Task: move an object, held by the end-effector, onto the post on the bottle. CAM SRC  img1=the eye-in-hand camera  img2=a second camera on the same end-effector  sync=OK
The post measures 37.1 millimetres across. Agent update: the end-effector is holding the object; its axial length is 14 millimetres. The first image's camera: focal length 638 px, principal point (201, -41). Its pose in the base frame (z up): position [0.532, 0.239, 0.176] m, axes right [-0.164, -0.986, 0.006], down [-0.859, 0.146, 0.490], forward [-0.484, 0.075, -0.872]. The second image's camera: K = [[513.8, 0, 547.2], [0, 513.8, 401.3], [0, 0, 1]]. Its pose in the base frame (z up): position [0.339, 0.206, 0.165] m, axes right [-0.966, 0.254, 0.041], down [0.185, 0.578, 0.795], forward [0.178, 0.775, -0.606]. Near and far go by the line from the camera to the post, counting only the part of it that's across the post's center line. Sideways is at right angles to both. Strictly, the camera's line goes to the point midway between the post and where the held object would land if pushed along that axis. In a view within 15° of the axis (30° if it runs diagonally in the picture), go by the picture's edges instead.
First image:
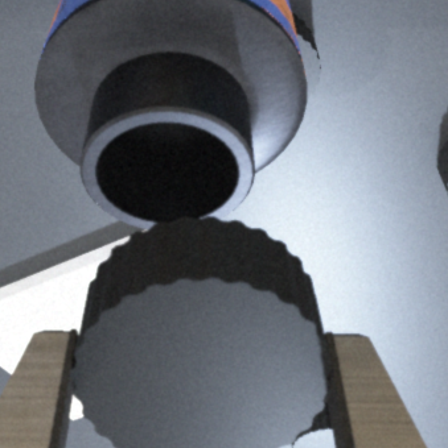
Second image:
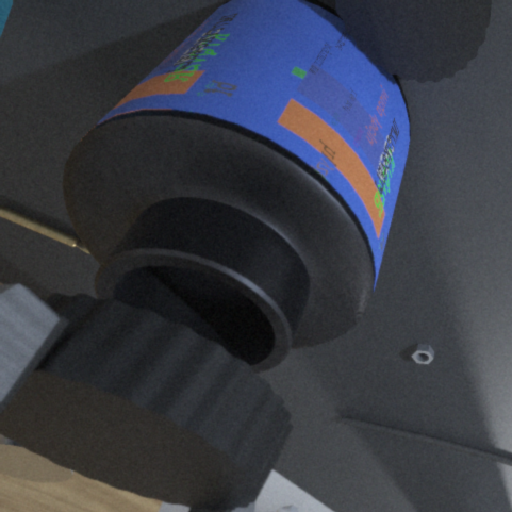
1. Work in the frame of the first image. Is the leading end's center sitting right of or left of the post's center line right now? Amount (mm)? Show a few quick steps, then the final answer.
Leading end at (200, 310), post at (167, 175)
Gap along the axis ≈ 24.1 mm
Pushed straight on, it lands at (200, 203)
Its miss has a component of 33.4 px right
Scale that way ≈ 4.68 px/mm
Offset = 33.4 / 4.68 = 7.1 mm
=> Right, 7.1 mm
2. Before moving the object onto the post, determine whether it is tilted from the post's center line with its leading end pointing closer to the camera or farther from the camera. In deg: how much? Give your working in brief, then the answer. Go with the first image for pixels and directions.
If it were straight, the object would be seen about 58° from end-on
It's seen about 47° from end-on
Its rear end leans 58 - 47 = 11° closer to the camera, so its leading end points farther from the camera
=> Farther, 11°
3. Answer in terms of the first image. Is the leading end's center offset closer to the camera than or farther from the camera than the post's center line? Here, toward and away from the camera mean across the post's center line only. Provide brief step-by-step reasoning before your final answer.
The first image: leading end at (200, 310), post at (167, 175)
The second image: leading end at (169, 385), post at (198, 322)
Let g be the gap along the axis, d the offset away from the first image's camera, and s the offset to the right in the first image
s ≈ 7.1 mm
In the first image it looks 23.4 mm out along the axis: 0.74 g + 0.67 d - 0.02 s = 23.4
In the second image it looks 12.1 mm out along the axis: 0.78 g - 0.45 d - 0.43 s = 12.1
Solving: g = 24.2 mm, d = 8.4 mm
=> Farther
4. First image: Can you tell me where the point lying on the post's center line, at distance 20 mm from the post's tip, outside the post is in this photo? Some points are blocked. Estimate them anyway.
(163, 261)
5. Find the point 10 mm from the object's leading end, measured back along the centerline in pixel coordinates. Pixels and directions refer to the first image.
(201, 360)
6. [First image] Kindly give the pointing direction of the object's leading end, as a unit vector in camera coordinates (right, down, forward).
[-0.01, -0.32, 0.95]
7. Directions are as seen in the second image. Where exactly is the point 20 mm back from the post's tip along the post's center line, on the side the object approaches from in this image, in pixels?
(160, 395)
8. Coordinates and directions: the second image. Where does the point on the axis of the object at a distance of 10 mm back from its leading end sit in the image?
(134, 432)
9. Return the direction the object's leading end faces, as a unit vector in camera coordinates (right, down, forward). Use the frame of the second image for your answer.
[0.15, -0.79, 0.59]
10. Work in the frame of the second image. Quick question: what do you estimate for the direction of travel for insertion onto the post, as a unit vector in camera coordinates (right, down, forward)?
[-0.04, -0.79, 0.61]
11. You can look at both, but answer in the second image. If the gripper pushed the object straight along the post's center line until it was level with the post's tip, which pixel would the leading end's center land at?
(217, 294)
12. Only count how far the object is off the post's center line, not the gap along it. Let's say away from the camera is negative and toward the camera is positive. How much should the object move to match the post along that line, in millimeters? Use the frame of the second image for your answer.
-11.0 mm
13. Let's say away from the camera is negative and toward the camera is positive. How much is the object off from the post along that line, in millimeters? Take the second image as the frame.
+11.0 mm
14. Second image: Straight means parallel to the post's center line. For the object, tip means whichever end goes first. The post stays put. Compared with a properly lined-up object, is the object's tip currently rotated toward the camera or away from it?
The tip is rotated 8° toward the camera.
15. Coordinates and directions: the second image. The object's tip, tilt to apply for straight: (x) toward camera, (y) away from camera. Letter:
y
